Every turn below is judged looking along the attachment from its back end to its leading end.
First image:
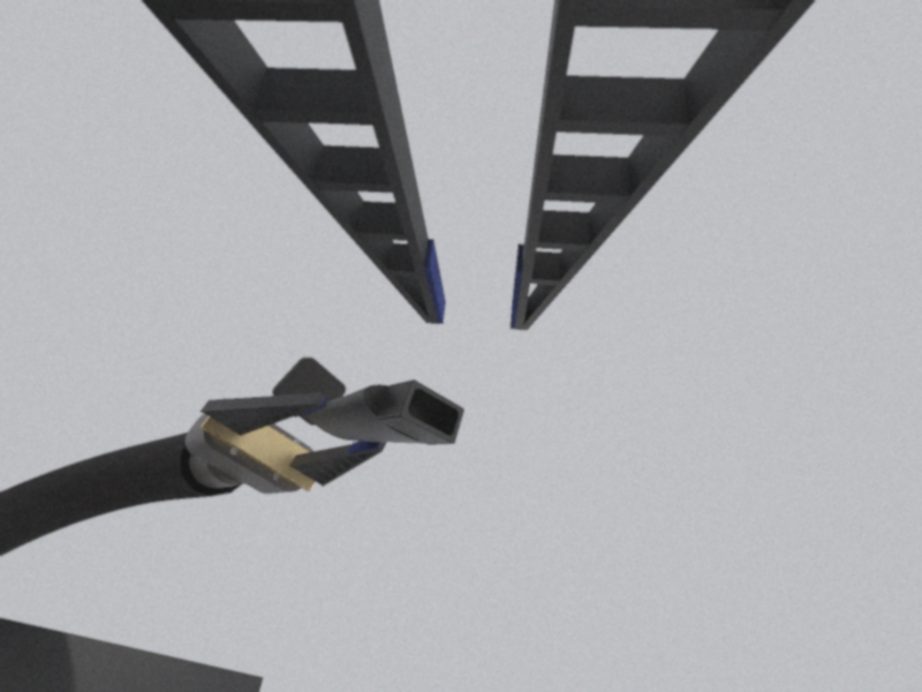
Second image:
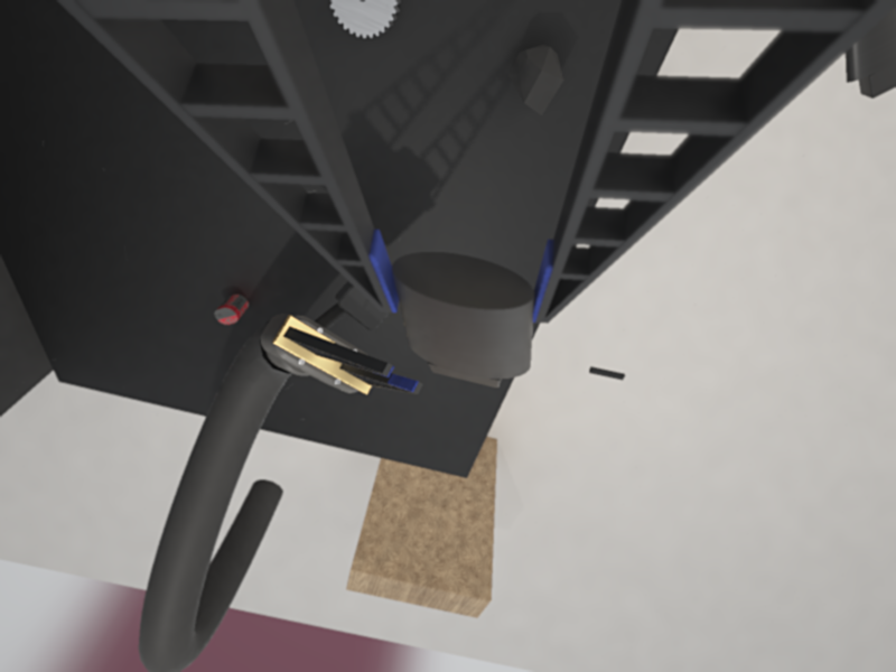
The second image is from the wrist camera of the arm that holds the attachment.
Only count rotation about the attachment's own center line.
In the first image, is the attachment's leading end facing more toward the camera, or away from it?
toward
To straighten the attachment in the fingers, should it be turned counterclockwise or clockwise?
counterclockwise
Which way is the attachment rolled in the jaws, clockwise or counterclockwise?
clockwise
